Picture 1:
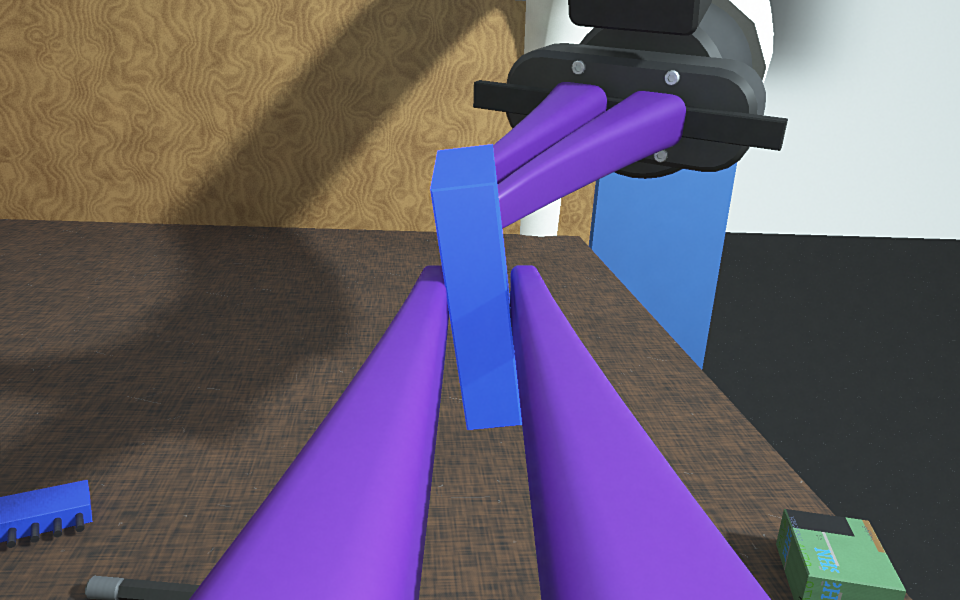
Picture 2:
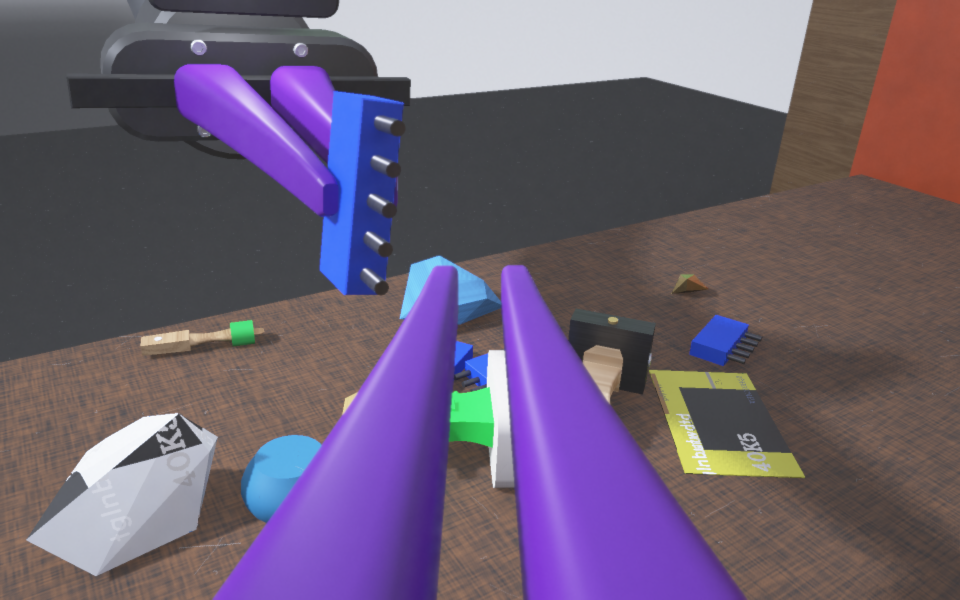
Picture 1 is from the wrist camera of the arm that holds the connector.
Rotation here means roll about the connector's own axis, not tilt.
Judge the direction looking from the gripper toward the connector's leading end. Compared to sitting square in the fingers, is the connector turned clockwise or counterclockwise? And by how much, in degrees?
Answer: 7° counterclockwise
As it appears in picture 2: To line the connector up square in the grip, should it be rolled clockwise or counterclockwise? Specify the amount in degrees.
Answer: 7° counterclockwise
